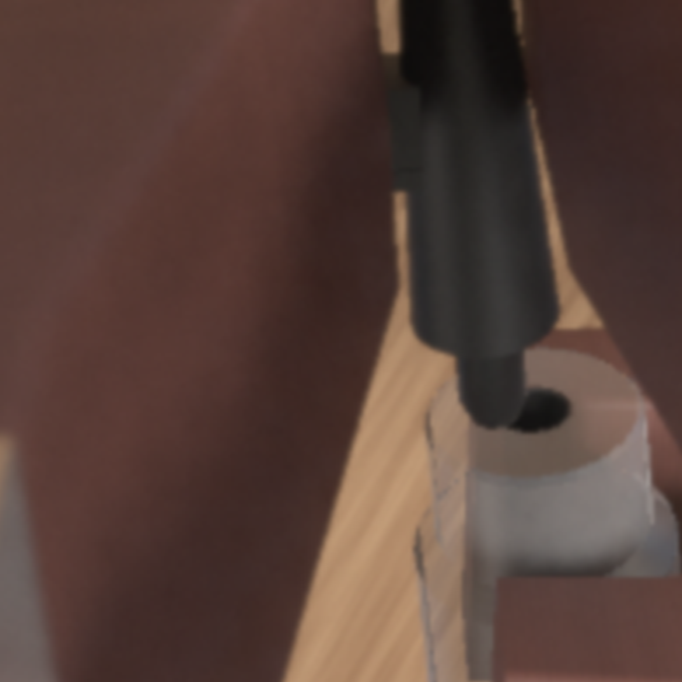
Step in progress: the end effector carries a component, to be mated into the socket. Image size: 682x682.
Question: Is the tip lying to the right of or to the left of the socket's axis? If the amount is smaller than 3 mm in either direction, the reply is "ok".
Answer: ok

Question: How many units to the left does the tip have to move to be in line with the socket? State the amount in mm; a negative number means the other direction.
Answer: -2

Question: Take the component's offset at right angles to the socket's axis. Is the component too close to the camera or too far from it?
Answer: Too close

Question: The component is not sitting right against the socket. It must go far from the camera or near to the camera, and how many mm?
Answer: Far from the camera, by 6 mm.

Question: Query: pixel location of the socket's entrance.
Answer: (534, 409)

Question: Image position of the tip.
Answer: (494, 415)

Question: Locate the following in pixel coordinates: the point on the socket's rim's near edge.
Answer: (536, 431)

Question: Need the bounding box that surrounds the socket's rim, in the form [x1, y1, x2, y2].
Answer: [499, 389, 568, 431]

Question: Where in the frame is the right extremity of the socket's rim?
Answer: (568, 406)

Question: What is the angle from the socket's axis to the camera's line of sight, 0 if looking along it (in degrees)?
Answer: 55

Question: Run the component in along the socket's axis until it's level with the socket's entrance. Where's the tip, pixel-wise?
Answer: (500, 476)
